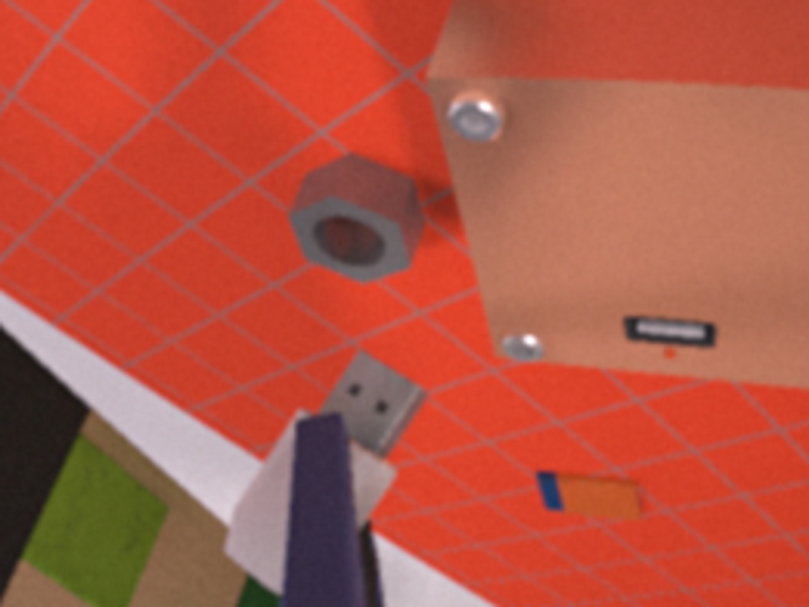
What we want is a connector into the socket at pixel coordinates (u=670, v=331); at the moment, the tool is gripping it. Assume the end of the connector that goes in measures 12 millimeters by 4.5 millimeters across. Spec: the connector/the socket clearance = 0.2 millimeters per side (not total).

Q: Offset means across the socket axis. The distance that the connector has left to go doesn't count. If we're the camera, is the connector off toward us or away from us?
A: away from us
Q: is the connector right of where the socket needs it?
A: no
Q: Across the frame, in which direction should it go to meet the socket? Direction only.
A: right
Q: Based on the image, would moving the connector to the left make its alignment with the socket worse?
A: Yes
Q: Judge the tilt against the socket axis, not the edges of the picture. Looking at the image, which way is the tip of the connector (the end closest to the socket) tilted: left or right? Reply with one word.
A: right
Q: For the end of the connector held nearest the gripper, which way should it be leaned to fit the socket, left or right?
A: right
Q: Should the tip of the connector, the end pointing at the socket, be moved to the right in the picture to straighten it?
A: No
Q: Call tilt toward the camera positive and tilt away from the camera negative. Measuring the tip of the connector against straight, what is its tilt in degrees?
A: +25°
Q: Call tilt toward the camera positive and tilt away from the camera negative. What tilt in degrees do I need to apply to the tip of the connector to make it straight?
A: -25°
